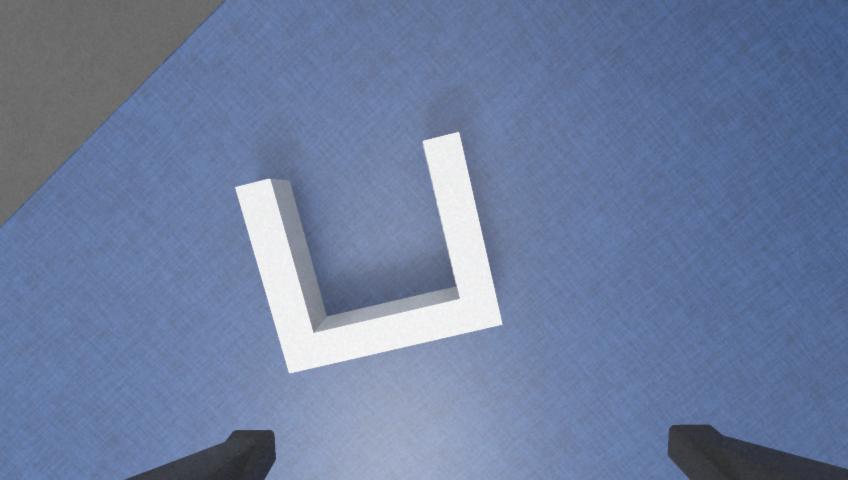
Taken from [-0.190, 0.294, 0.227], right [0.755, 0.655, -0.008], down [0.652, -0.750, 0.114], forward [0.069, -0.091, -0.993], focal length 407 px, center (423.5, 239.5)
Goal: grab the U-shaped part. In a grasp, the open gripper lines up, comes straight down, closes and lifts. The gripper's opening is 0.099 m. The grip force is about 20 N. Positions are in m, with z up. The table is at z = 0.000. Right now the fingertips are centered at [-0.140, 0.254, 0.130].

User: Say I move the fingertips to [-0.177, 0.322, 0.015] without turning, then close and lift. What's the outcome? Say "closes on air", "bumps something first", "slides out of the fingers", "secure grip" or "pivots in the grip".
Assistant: secure grip

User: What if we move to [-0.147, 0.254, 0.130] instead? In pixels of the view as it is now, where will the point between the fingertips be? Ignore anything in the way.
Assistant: [449, 425]

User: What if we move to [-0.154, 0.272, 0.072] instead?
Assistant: [459, 296]

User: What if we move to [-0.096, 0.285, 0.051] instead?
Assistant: [571, 345]

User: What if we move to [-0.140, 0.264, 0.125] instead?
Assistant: [494, 402]

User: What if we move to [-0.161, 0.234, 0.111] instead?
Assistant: [368, 406]
